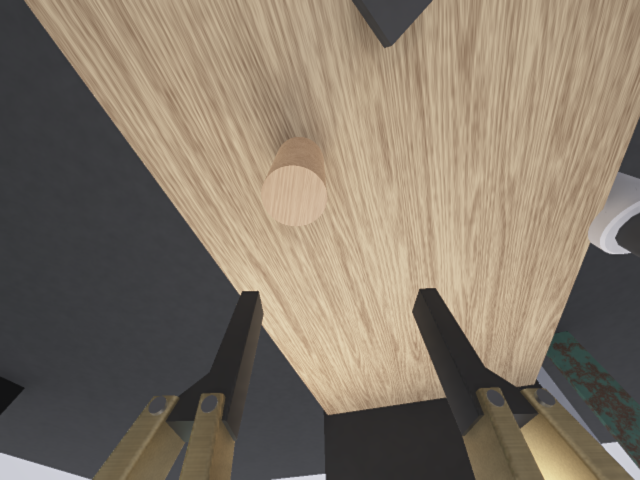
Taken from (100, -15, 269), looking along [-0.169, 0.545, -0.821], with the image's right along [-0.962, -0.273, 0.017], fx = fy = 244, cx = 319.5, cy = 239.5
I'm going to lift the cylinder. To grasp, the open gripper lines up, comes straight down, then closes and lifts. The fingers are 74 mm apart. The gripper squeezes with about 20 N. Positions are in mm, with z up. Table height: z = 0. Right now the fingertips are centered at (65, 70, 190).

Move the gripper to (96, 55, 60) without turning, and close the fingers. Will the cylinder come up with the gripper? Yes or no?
Yes

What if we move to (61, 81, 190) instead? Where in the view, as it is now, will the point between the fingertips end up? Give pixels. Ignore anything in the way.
(339, 317)

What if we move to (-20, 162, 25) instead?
(368, 260)

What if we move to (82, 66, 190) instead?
(307, 290)

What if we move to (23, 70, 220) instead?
(442, 376)
